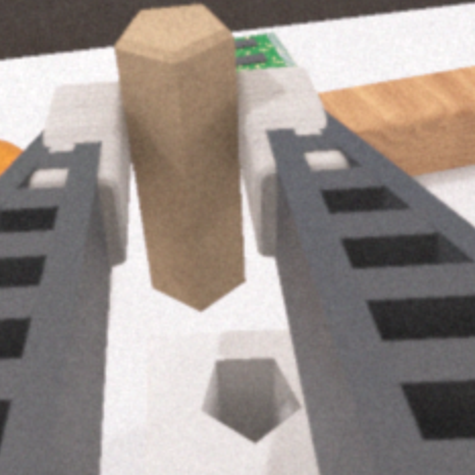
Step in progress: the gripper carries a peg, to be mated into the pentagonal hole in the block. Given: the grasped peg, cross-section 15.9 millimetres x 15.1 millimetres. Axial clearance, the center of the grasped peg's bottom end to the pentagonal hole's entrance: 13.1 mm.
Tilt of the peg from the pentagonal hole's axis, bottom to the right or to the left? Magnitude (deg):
Right, 1 degree
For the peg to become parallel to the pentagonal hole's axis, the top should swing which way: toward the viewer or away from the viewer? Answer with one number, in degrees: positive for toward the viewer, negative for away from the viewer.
-2
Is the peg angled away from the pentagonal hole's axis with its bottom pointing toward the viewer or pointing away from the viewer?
Away
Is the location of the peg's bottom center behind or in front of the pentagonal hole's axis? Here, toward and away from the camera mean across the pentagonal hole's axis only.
Behind
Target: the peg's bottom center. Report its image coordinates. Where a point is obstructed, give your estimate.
[198, 277]
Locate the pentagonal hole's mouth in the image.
[249, 394]
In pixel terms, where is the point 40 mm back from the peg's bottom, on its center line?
[177, 79]
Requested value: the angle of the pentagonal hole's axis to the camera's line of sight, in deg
35 degrees
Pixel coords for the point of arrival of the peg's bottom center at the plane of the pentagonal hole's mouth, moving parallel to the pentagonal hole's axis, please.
[202, 329]
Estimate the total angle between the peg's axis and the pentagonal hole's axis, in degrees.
2 degrees
